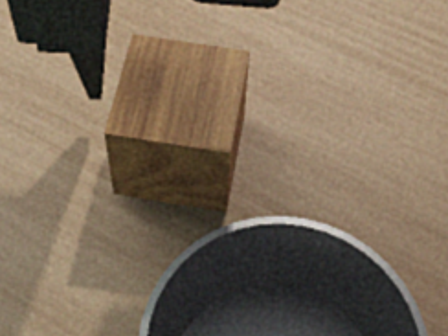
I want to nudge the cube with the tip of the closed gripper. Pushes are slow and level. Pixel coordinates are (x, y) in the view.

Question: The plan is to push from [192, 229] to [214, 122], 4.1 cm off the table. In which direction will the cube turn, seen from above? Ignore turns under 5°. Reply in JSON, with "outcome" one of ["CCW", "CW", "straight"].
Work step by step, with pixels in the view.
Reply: In the view, it goes mostly up.
The center of mass is at [180, 123]. Projected to the push's height, it's at [179, 114].
The push's line passes right of the center of mass.
Pushing up, right of the center of mass, turns it counterclockwise.
Answer: {"outcome": "CCW"}
